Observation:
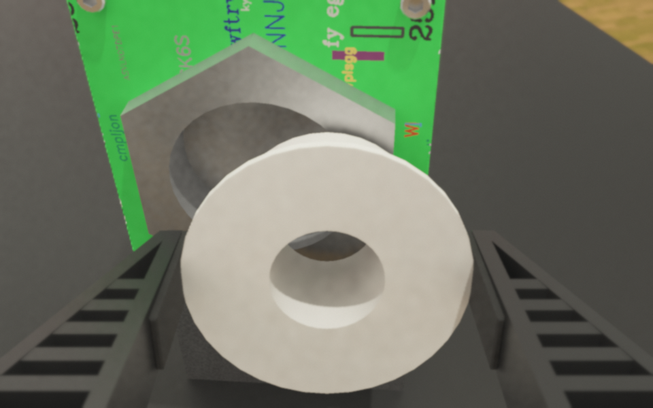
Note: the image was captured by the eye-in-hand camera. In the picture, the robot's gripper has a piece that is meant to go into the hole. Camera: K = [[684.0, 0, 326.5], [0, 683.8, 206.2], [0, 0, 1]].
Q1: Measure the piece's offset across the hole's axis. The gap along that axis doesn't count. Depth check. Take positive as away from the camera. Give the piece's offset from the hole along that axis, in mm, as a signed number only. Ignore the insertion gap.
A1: +1.7

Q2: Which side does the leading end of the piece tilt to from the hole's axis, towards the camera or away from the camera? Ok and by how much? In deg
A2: Away, 13°

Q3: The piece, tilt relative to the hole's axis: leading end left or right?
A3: Left

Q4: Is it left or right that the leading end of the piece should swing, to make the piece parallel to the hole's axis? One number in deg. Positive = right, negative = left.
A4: 2

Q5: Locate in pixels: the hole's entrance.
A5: [261, 183]

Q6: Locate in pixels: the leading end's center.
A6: [327, 219]

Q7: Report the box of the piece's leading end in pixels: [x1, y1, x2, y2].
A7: [235, 133, 418, 294]

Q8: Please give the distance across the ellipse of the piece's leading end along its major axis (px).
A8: 183 px

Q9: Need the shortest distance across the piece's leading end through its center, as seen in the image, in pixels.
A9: 162 px

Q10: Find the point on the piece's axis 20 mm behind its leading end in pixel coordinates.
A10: [327, 268]

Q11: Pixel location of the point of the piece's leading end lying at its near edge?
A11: [344, 134]

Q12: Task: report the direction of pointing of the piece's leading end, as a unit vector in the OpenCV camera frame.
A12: [0.00, -0.45, 0.89]

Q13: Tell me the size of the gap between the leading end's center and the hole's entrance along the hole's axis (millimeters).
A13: 5.9 mm

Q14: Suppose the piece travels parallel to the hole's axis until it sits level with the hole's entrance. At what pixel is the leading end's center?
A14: [329, 201]

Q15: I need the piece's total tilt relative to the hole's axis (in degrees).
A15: 13°
